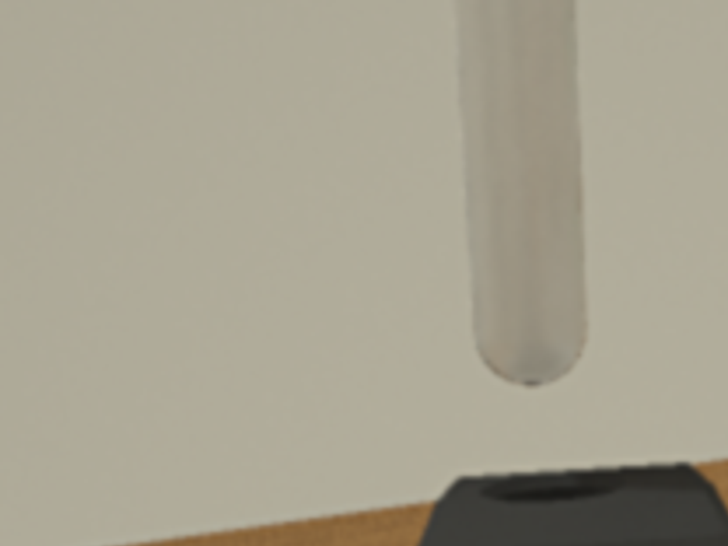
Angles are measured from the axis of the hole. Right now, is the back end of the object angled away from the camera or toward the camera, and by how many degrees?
Toward the camera, 5 degrees
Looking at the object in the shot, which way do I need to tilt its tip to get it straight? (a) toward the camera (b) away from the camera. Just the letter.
a
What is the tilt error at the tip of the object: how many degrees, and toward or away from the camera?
5° away from the camera
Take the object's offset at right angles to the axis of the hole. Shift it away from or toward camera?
Toward
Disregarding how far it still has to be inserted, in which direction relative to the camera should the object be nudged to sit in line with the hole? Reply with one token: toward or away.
toward
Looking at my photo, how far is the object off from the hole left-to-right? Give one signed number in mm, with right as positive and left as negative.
-1 mm
